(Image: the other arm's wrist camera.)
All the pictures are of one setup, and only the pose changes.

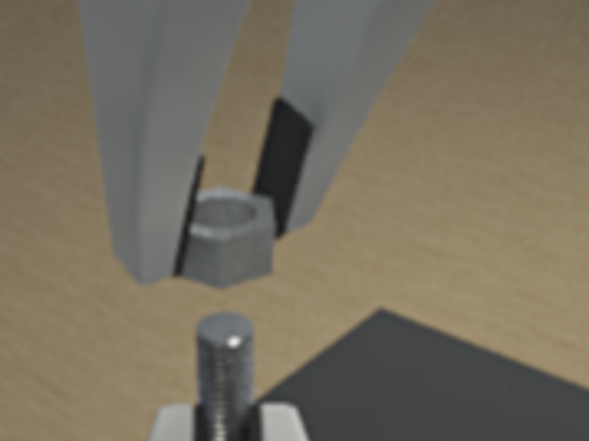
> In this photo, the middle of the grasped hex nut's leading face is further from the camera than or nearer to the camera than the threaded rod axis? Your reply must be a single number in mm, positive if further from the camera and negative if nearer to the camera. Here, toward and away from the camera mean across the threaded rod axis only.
-1
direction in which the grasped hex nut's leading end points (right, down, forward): [0.01, 0.91, 0.42]

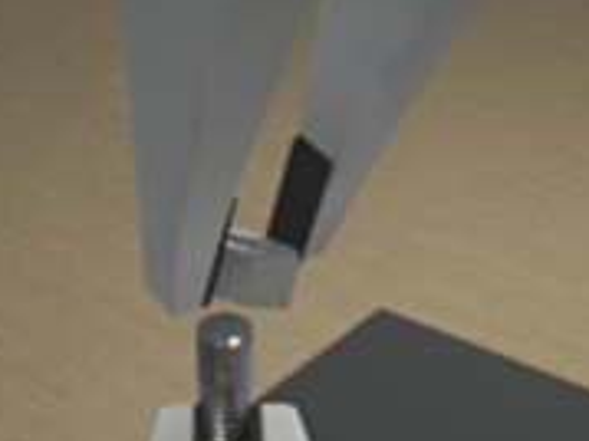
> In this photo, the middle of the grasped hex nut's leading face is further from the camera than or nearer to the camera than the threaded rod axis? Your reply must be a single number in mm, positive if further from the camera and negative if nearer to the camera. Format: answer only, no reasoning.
+1
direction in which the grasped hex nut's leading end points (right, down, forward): [-0.23, 0.96, 0.13]

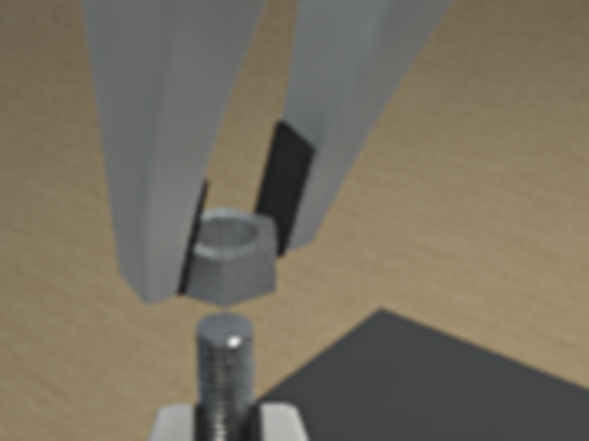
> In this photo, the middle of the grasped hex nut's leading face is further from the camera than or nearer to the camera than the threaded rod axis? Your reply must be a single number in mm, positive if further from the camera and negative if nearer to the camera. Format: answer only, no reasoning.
0
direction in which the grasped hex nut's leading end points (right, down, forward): [0.01, 0.91, 0.42]

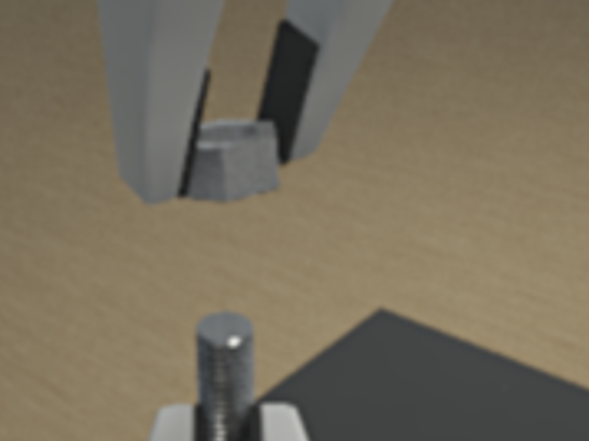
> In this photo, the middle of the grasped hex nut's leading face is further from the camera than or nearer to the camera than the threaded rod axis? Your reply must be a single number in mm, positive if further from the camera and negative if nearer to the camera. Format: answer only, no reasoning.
+3
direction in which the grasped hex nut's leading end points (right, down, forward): [0.10, 0.95, 0.30]
